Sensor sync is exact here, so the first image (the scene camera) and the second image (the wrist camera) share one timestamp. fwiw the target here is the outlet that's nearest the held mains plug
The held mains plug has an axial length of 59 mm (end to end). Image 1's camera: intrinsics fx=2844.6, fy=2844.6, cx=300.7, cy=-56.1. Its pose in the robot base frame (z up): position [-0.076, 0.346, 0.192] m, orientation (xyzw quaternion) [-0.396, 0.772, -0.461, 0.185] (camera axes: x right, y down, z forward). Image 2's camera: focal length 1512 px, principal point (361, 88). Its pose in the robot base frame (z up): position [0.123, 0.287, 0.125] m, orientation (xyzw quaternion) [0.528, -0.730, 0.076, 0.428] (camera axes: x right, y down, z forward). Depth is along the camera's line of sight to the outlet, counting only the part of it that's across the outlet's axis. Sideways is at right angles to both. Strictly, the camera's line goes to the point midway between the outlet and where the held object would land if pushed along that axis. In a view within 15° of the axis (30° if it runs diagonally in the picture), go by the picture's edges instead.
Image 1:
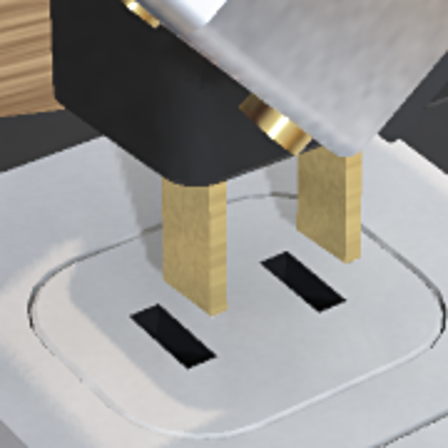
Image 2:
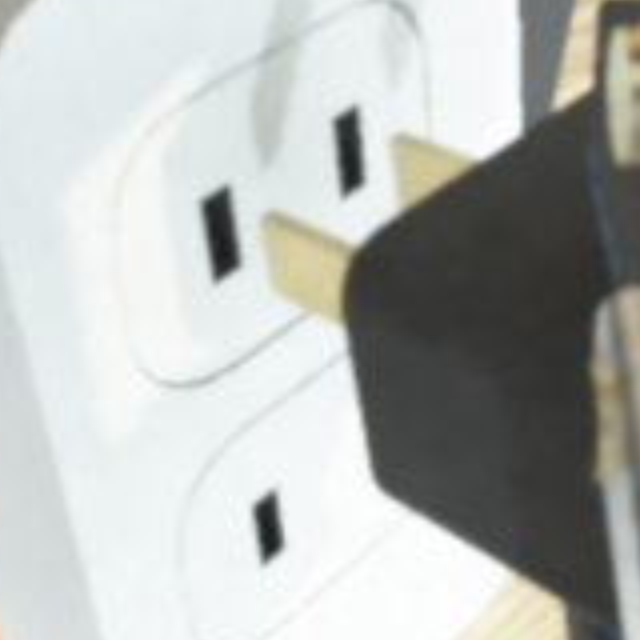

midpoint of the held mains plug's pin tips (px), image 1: (262, 273)
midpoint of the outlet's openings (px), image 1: (238, 308)
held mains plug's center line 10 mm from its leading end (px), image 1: (262, 160)
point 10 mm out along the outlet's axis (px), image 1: (247, 203)
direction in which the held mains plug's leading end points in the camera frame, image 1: [0.00, 0.91, 0.42]
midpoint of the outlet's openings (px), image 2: (287, 192)
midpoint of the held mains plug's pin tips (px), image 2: (334, 208)
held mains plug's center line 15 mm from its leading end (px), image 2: (491, 275)
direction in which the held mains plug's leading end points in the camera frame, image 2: [-0.69, -0.23, 0.68]
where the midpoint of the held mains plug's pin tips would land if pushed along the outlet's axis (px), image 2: (303, 191)
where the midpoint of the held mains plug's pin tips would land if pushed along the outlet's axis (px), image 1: (259, 307)
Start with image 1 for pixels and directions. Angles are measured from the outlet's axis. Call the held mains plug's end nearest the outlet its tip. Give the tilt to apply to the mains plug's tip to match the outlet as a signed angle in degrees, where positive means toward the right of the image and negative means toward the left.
-5°
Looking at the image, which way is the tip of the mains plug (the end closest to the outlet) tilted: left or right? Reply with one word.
right
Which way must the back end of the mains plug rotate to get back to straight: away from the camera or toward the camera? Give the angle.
Toward the camera, 5°
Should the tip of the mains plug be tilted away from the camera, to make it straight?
Yes
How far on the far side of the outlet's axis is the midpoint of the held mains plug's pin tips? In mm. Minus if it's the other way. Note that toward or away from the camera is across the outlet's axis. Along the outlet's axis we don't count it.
0
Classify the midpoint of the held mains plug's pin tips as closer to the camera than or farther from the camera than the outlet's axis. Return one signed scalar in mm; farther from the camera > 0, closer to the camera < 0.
0
